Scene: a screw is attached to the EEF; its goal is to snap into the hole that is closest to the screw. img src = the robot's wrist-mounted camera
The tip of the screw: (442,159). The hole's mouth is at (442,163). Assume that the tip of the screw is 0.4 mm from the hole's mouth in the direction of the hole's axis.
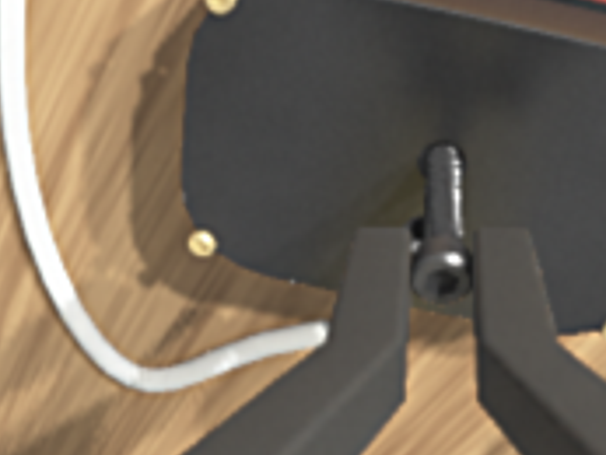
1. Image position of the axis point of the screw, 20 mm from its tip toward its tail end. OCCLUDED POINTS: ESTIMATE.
(442,220)

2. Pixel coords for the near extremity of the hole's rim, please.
(444,147)

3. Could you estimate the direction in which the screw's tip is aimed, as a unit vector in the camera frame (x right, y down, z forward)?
[0.00, -0.55, 0.83]

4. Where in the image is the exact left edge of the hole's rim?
(424,160)

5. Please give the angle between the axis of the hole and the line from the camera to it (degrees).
30

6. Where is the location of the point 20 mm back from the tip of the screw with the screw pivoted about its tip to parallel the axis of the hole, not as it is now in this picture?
(431,220)

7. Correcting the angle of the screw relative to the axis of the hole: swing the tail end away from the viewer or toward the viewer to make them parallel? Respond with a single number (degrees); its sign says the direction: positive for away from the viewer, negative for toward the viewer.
1

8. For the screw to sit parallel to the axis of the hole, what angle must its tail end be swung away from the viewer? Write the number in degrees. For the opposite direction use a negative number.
1

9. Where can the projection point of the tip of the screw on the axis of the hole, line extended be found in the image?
(442,164)

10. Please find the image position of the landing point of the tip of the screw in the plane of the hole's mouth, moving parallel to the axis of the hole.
(442,158)

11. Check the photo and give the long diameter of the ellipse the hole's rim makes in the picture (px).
37

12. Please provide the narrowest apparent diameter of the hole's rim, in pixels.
31

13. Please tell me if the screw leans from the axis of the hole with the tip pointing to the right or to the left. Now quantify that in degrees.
5 deg left

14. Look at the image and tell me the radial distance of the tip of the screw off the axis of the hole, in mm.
1
